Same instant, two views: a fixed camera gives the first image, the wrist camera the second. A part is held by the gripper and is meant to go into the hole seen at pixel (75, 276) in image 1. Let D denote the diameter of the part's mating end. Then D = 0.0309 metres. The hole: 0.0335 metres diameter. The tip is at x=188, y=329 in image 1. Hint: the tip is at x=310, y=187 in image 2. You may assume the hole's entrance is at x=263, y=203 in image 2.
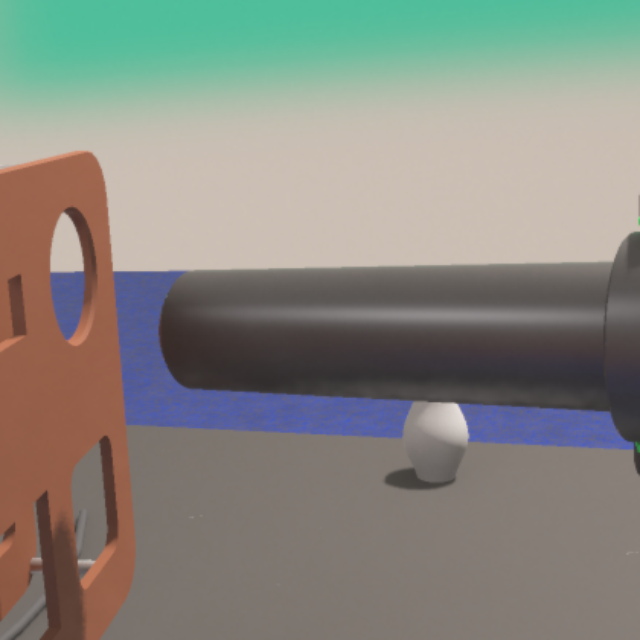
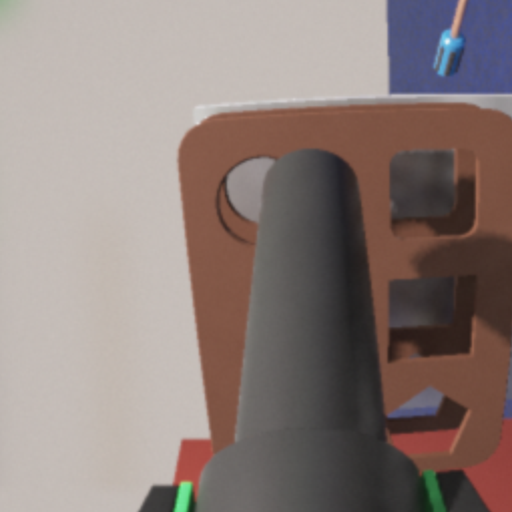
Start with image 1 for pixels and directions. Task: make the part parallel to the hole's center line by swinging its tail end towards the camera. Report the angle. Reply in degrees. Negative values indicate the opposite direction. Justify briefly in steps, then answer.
If it were straight, the part would be seen about 76° from end-on
It's seen about 56° from end-on
Its tail end leans 76 - 56 = 20° nearer to the camera, so its tip points further from the camera
Answer: -20
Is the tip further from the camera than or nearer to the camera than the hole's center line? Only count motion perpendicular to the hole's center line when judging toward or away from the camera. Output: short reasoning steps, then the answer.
Image 1: tip at x=188, y=329, hole at x=75, y=276
Image 2: tip at x=310, y=187, hole at x=263, y=203
Let g be the gap along the axis, d the offset away from image 1's camera, and s the offset downward in image 1
s ≈ 14.3 mm
In image 1 it looks 29.1 mm out along the axis: 0.94 g + 0.34 d - 0.01 s = 29.1
In image 2 it looks -7.1 mm out along the axis: 0.22 g - 0.98 d - 0.01 s = -7.1
Solving: g = 26.4 mm, d = 13.0 mm
Answer: further
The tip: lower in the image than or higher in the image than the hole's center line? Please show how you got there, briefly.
Tip at x=188, y=329, hole at x=75, y=276
Gap along the axis ≈ 26.4 mm
Pushed straight in, it lands at x=92, y=330
Its miss has a component of 54.9 px toward the bottom of the picture
Scale that way ≈ 3.83 px/mm
Offset = 54.9 / 3.83 = 14.3 mm
Answer: lower
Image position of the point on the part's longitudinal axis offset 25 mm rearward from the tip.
x=272, y=331
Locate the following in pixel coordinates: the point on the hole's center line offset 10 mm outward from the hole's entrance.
x=112, y=275
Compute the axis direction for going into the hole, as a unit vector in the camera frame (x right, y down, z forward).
[-0.96, 0.01, 0.29]
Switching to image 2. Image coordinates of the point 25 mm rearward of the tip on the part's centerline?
x=311, y=233
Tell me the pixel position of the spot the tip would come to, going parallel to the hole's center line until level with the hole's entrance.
x=307, y=173
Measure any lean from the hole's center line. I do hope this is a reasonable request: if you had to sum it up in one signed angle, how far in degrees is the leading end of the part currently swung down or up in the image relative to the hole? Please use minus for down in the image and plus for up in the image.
+20°
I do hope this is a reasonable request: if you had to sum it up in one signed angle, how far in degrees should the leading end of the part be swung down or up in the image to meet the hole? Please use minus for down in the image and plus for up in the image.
-20°
